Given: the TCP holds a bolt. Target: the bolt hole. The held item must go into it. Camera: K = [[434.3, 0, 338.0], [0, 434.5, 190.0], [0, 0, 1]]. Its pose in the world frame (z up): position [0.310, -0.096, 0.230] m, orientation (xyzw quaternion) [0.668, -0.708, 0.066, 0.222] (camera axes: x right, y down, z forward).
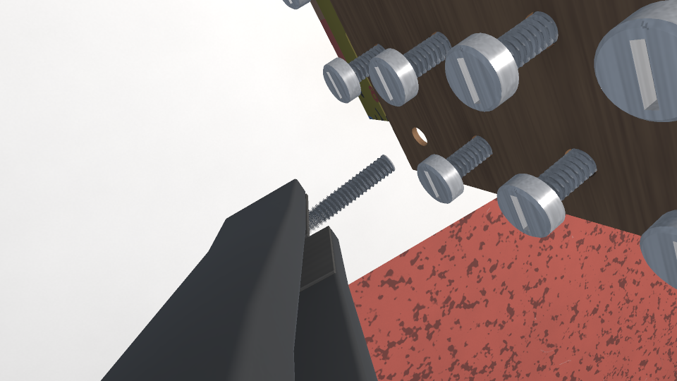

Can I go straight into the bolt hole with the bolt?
Not yet. Swing the bolt's rear end 4.8 degrees closer to the camera, pivoting on its leading end. Move the bolt 0.8 mm up in the image. Then push it straight in.
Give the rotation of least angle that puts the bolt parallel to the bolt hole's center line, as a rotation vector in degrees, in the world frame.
[4, 2, -3]
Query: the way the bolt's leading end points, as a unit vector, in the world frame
[0.53, -0.84, 0.07]
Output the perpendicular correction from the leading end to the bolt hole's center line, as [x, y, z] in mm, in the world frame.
[0.8, 0.4, 0.0]
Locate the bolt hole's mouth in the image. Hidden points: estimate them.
[419, 136]
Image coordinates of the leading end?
[389, 162]
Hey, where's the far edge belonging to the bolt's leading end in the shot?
[386, 163]
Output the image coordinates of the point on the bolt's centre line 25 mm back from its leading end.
[319, 214]
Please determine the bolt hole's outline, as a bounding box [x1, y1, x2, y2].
[412, 127, 427, 146]
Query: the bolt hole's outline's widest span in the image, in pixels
22 px
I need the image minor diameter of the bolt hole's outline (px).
10 px
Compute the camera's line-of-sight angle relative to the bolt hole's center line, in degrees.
64.4 degrees
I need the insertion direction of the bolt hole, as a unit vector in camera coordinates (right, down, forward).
[0.79, -0.57, 0.23]
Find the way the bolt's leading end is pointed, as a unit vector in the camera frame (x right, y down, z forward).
[0.79, -0.59, 0.14]
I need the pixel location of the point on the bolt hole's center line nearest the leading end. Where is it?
[387, 159]
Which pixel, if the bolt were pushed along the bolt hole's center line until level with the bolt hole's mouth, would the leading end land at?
[420, 139]
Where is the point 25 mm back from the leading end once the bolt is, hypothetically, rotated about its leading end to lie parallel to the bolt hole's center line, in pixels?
[319, 213]
